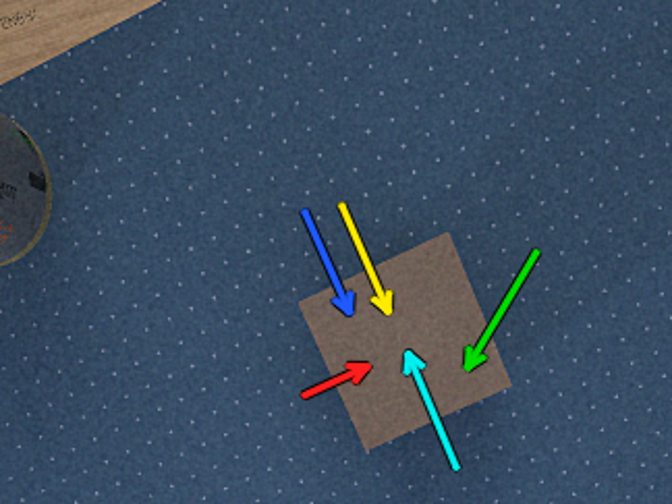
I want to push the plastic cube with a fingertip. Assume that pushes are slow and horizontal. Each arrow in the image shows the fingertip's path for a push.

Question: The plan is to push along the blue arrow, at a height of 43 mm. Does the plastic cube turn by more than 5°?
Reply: Yes.
